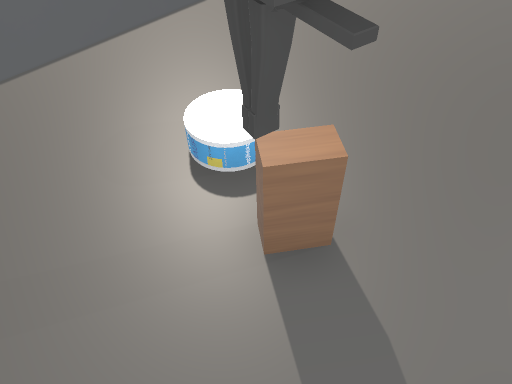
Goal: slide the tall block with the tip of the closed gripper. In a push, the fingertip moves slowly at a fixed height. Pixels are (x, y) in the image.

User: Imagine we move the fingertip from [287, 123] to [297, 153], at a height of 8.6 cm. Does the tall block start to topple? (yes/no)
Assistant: yes
